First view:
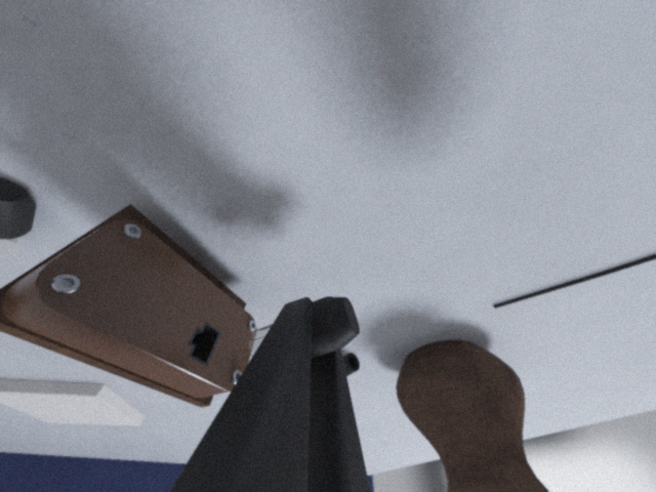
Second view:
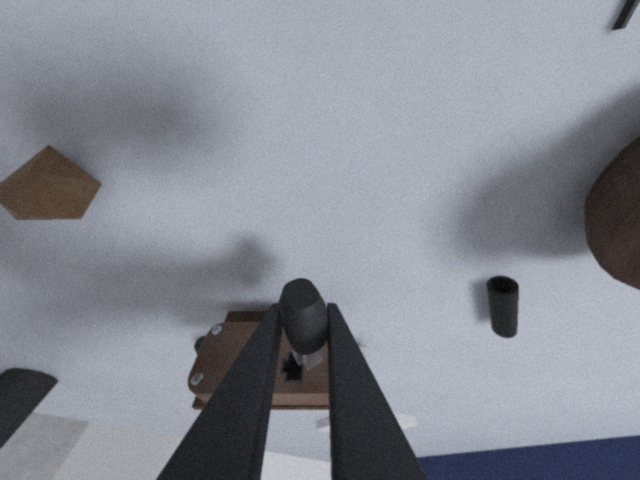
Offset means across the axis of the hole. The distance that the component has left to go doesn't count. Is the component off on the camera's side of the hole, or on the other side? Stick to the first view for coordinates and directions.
the other side
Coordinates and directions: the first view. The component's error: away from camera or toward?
Away from the camera.
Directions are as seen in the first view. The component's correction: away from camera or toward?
Toward the camera.
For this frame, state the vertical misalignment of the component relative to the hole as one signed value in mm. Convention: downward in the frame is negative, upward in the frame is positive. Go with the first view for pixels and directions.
-6.7 mm
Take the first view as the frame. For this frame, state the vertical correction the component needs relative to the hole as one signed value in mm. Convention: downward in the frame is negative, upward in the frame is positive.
+6.7 mm
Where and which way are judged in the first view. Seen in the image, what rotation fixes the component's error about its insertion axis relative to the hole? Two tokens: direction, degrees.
clockwise 32
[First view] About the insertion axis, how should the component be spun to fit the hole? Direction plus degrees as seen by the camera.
CW 32°
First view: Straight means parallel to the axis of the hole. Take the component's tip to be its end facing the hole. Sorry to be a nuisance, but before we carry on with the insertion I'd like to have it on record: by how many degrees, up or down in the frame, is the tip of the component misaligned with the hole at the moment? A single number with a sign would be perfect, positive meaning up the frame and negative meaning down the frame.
-3°
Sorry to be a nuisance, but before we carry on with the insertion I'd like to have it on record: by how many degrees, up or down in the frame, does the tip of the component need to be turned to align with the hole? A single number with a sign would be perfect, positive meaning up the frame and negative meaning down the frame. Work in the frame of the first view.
+3°
